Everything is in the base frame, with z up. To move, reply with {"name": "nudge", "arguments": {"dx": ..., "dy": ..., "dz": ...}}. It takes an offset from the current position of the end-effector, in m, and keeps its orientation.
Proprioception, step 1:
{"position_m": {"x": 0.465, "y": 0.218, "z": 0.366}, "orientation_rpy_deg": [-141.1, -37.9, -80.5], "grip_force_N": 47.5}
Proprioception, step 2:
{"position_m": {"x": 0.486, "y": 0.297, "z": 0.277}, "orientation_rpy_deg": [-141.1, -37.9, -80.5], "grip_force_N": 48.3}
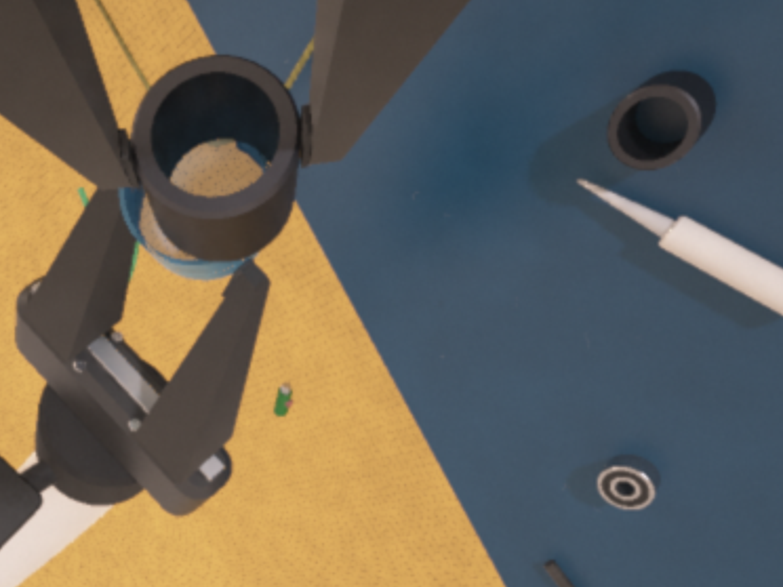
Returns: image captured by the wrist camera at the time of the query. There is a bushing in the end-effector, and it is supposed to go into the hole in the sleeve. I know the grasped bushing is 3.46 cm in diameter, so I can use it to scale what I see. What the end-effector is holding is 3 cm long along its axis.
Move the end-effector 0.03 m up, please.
{"name": "nudge", "arguments": {"dx": 0.000, "dy": 0.000, "dz": 0.030}}
